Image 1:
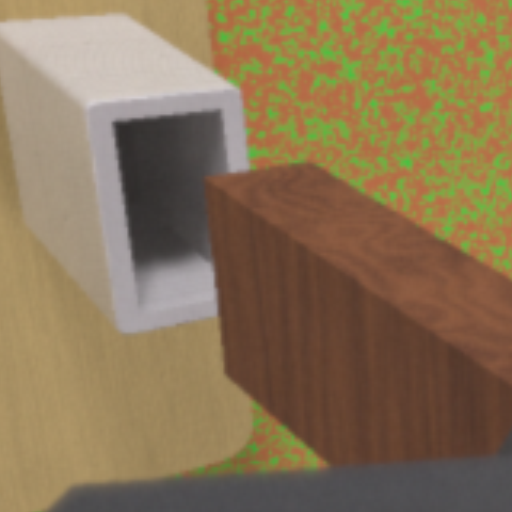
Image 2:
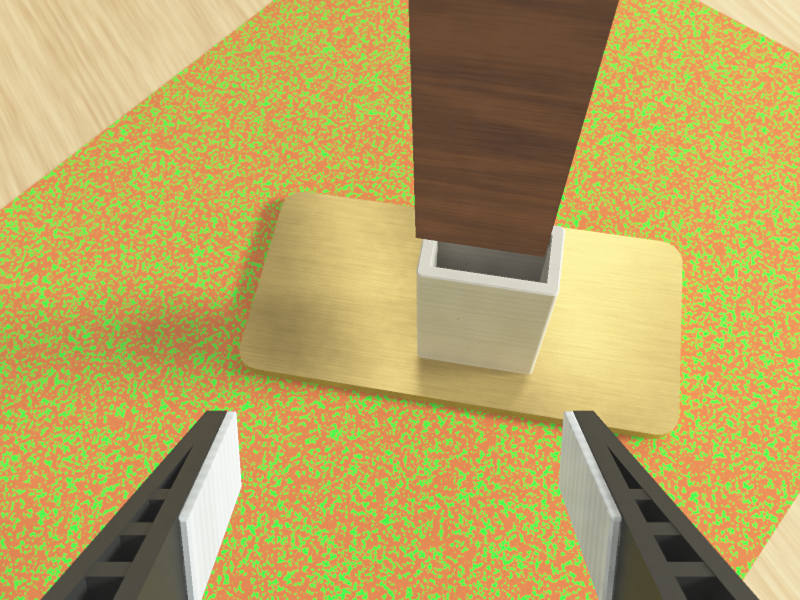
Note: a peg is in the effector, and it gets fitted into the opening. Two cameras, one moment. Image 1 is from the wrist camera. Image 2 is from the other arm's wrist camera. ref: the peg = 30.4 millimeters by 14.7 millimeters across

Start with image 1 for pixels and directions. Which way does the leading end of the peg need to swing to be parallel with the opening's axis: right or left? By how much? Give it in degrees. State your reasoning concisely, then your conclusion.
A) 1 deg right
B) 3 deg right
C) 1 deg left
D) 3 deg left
Leading end at (266,268)
50 mm back along its center line: (446,397)
If it were straight, that would be at (424,403)
The difference has a component of 22.8 px right
At about 8.26 px/mm, that's 22.8 / 8.26 = 2.8 mm
Its tail end leans asin(2.8 / 50) = 3° that way, so its leading end points left
Answer: B
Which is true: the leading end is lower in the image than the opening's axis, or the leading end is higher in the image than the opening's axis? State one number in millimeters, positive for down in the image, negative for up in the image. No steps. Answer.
3.5
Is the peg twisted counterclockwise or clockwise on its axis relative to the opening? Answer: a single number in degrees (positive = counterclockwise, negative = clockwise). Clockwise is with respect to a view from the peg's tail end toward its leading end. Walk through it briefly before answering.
Across its leading end, its midline runs from (214,279) to (316,257)
Matched to the opening, that would run from (214,279) to (316,257)
So it's rolled about 0°
Answer: 0
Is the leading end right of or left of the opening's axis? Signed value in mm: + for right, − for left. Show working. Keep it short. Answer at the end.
Leading end at (266,268), opening at (180,212)
Gap along the axis ≈ 20.7 mm
Pushed straight in, it lands at (215,224)
Its miss has a component of 30.9 px right
Scale that way ≈ 7.05 px/mm
Offset = 30.9 / 7.05 = 4.4 mm
Answer: 4.4
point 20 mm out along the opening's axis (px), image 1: (228,254)
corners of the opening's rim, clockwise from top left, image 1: (111,121), (222,108), (242,293), (139,314)
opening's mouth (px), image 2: (491,250)
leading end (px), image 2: (484,220)
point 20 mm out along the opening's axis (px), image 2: (498,207)
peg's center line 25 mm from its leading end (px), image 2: (491,159)
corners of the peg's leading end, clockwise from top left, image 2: (426,185), (551,203), (544,257), (415,237)
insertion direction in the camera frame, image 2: [0.02, 0.46, 0.89]
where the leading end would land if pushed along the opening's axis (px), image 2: (478,264)
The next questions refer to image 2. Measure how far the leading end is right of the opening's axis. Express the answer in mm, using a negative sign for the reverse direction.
-2.9
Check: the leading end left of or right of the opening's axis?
left
